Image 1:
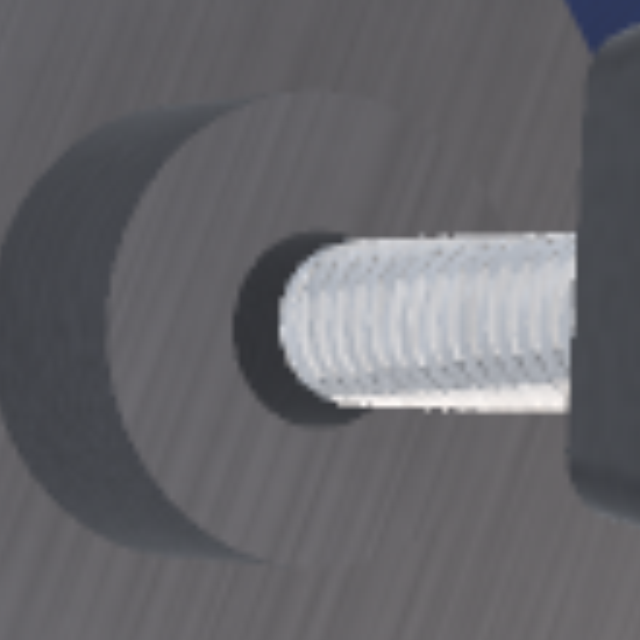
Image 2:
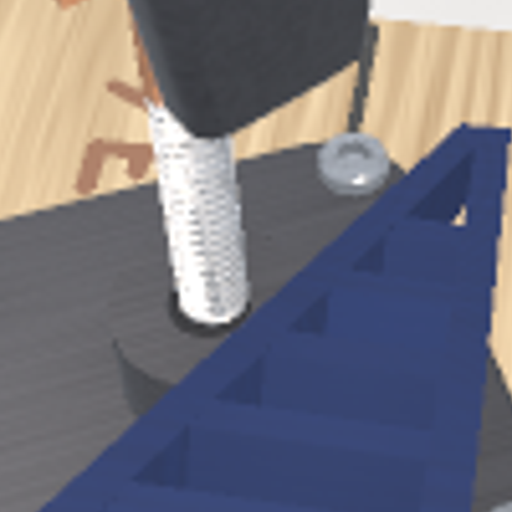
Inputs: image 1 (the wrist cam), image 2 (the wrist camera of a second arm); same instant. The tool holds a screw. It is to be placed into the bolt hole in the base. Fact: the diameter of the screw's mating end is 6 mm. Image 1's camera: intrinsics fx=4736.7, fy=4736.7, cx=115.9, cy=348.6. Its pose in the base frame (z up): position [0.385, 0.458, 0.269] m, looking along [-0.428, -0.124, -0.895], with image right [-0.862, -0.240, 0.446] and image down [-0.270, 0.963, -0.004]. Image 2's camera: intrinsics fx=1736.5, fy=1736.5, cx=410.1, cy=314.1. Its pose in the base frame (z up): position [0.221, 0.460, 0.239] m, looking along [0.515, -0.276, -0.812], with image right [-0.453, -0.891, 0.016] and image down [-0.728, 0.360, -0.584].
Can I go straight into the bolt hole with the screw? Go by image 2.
Yes. It's lined up and straight, so slide it straight in.
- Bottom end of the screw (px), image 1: (347, 322)
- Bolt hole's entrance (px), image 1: (320, 329)
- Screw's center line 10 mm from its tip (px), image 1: (492, 322)
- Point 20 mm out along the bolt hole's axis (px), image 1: (620, 324)
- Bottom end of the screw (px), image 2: (214, 297)
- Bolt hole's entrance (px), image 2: (209, 303)
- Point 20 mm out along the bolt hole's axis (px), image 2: (188, 147)
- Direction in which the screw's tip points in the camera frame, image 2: [-0.01, 0.58, 0.82]
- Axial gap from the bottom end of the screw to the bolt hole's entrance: 1 mm
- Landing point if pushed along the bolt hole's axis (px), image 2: (215, 305)
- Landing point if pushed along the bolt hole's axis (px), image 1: (332, 323)
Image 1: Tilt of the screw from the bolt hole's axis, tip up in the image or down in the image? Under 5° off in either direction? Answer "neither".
neither
